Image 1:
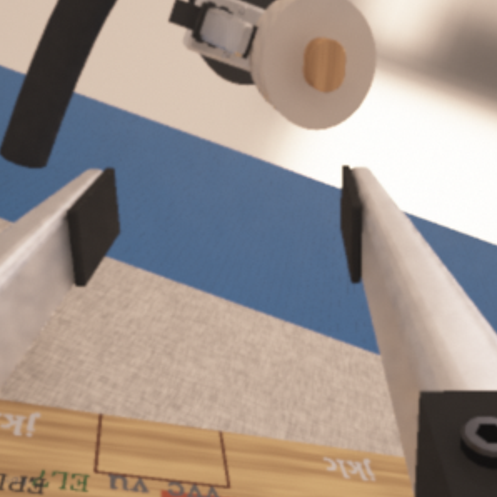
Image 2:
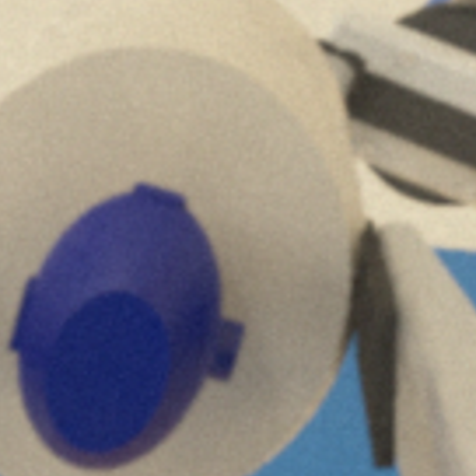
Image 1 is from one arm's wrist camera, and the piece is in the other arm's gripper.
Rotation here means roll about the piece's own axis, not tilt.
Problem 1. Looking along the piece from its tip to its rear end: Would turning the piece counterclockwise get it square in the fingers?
no
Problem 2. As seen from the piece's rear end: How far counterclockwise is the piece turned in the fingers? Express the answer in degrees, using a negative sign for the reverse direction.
-18
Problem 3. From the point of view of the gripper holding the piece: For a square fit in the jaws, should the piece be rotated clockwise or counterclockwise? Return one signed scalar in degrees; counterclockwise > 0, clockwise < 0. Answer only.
18
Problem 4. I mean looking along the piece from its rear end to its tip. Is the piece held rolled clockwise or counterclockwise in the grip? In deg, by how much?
clockwise, 18°
